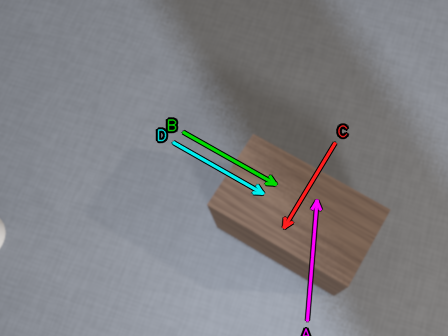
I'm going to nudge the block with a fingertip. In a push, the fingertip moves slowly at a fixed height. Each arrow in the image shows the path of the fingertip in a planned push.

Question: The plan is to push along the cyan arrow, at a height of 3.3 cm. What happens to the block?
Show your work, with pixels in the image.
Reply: The push goes from [173, 142] to [262, 193].
In the image, it goes mostly right.
The center of mass is at [295, 219]. Projected to the push's height, it's at [297, 213].
The push's line passes through the center of mass.
Pushing right, through the center of mass, slides it with almost no turn.
Answer: It slides along with almost no turn.
